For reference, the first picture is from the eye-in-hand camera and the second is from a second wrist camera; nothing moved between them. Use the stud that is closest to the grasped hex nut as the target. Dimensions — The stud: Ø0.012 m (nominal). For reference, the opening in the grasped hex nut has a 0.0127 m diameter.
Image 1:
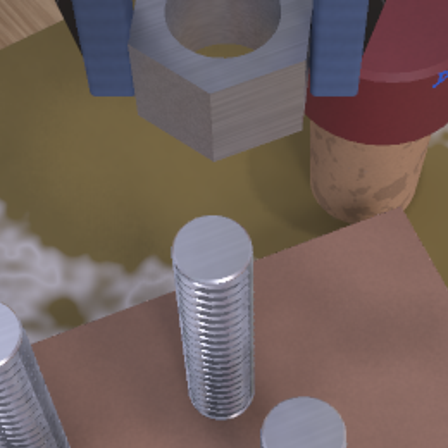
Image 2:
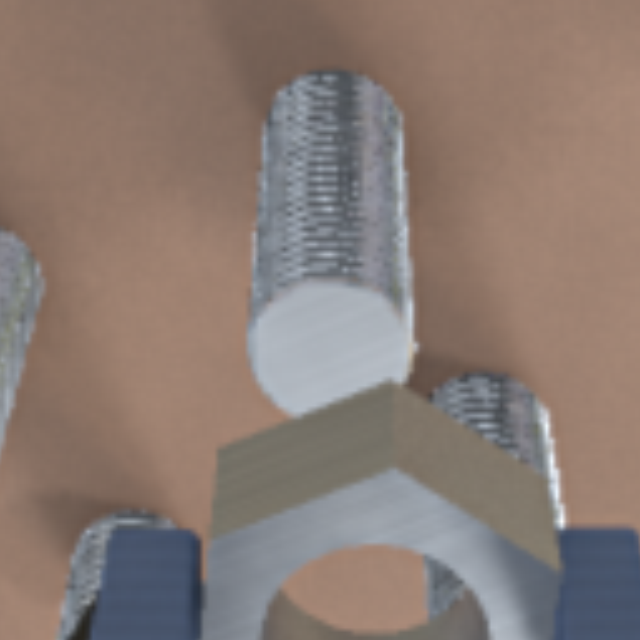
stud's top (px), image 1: (212, 247)
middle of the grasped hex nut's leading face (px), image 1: (225, 86)
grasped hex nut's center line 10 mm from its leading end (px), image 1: (222, 13)
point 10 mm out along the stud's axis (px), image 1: (208, 199)
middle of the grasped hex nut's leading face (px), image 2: (373, 542)
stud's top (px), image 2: (330, 354)
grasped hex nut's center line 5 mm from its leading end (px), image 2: (374, 590)
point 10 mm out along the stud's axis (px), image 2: (329, 426)
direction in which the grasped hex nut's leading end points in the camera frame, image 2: [0.05, -0.34, 0.94]
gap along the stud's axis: 27 mm
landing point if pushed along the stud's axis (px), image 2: (368, 329)
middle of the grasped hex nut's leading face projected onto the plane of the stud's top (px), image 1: (231, 236)

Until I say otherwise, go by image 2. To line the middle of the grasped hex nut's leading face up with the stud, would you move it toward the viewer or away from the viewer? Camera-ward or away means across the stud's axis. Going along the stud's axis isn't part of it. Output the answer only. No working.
away

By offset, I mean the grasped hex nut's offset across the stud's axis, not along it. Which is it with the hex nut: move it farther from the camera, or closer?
Move it farther from the camera, 2 mm.

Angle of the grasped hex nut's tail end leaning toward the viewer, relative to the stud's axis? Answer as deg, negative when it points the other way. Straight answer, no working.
0

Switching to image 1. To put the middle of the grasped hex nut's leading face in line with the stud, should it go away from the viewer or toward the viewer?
toward

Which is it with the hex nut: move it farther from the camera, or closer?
Move it closer to the camera, 2 mm.
